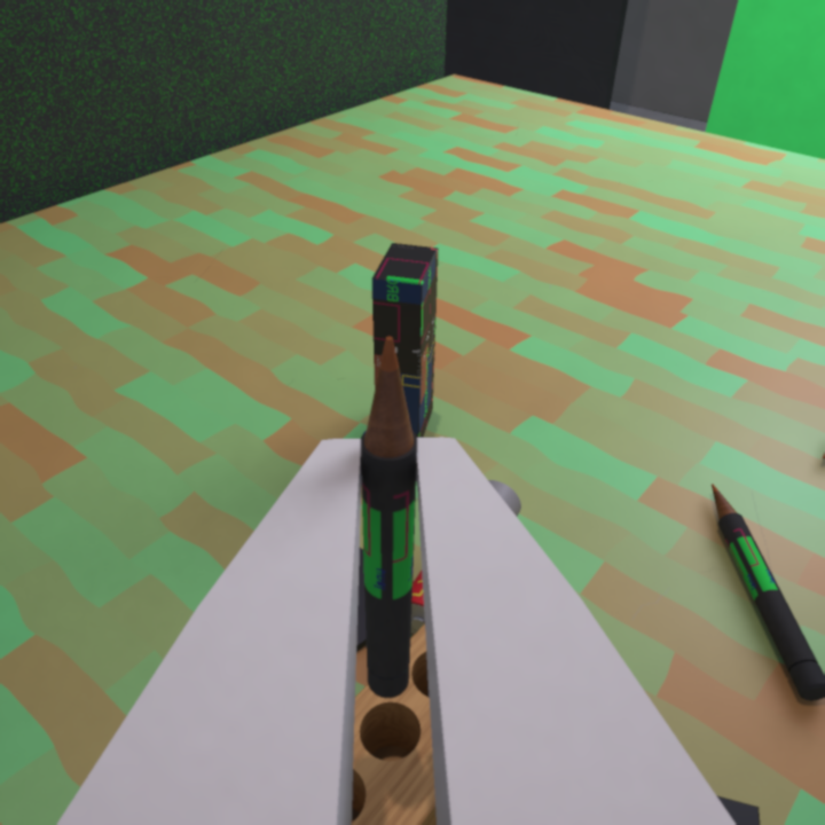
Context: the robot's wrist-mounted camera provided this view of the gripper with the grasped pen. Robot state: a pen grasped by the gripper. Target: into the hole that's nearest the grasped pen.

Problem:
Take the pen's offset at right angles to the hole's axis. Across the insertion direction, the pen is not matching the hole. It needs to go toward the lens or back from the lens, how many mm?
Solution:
Toward the lens, 1.0 mm.
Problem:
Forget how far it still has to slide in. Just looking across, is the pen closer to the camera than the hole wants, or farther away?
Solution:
farther away
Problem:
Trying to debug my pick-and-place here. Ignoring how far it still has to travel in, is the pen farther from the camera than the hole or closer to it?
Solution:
Farther
